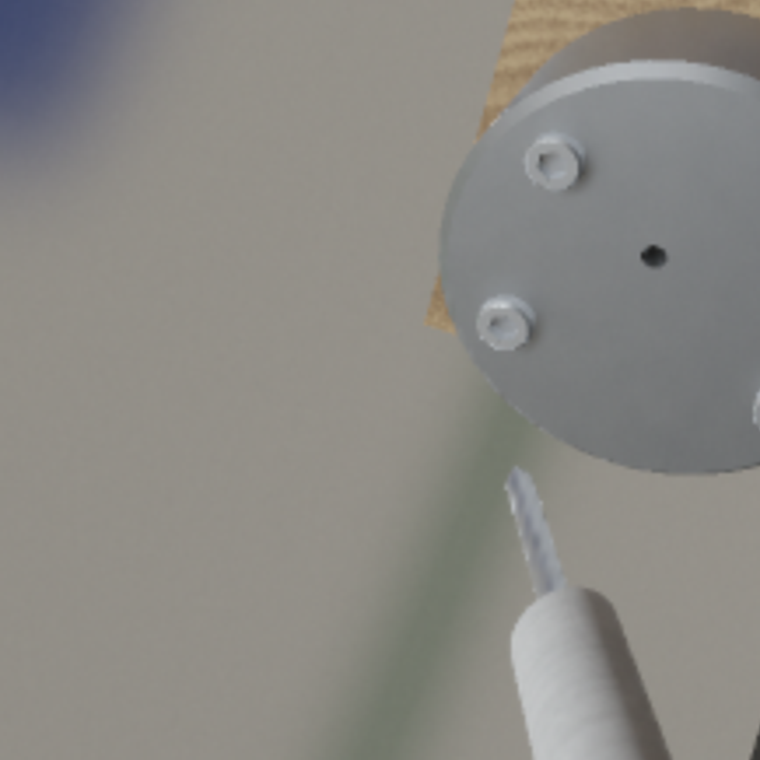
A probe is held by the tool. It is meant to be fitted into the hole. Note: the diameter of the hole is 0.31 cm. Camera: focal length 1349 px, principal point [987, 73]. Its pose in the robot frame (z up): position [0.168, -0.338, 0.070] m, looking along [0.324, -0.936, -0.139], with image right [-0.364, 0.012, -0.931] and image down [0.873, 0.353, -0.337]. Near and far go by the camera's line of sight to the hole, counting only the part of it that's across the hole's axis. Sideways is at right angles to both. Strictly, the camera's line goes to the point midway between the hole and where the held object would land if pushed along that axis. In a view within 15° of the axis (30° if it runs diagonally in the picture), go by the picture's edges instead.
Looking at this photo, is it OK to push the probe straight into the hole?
Not yet. Swing the probe's tail end 16 degrees left and 23 degrees to the far side, pivoting on its tip. Move the probe 3 mm right and 3 mm to the far side. Then slide it straight in.
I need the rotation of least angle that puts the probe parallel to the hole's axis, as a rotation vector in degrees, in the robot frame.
[19, 0, -20]
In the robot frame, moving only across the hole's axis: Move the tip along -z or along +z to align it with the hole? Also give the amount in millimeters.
-z, 3 mm
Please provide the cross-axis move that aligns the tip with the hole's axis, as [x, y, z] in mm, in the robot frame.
[3.5, 0.0, -3.0]
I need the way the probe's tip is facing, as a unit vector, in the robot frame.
[0.34, -0.89, 0.32]
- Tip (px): [515, 468]
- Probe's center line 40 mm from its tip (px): [592, 728]
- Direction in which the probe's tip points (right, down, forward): [-0.43, -0.13, 0.89]
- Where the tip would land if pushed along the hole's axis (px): [638, 224]
